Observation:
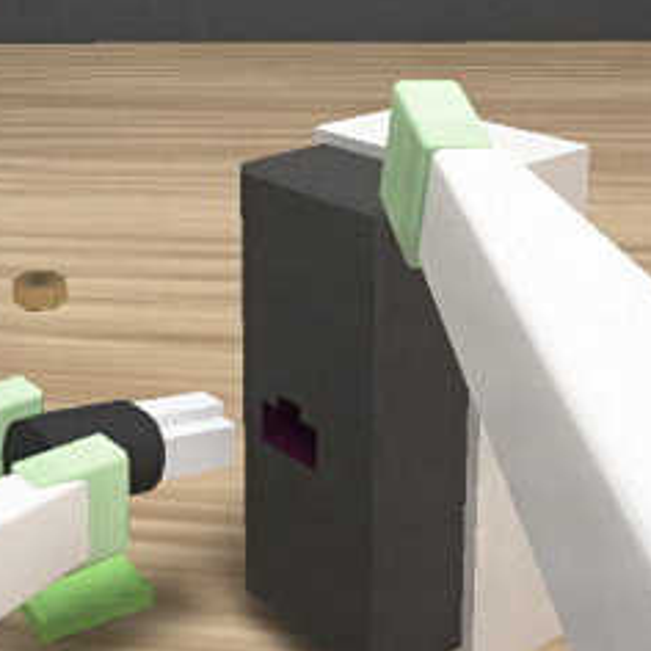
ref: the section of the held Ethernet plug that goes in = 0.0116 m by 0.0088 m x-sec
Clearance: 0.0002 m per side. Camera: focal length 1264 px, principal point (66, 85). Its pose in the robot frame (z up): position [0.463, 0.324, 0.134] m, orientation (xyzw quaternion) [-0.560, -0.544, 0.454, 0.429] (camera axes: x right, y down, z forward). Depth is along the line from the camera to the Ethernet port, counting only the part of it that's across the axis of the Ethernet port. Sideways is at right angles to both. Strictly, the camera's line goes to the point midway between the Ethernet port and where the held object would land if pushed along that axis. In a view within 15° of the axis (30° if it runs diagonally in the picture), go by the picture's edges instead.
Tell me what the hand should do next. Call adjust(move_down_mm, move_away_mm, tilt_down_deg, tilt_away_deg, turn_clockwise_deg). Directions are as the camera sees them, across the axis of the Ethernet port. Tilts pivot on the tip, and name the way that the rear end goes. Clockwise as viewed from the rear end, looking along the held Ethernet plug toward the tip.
adjust(4.8, -12.6, 7, 8, -1)
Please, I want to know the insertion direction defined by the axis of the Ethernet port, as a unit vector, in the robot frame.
[-0.54, 0.84, 0.00]
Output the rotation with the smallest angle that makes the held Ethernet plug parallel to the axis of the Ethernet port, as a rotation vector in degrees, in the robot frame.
[9, 6, -3]
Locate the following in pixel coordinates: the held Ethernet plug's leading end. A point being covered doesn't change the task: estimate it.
(209, 430)
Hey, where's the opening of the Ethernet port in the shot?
(288, 434)
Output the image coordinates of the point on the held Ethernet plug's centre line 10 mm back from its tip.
(161, 439)
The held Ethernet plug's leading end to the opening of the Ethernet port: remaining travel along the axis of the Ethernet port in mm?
4.8 mm
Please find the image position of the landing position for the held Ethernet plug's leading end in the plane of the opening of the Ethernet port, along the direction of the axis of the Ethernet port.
(233, 421)
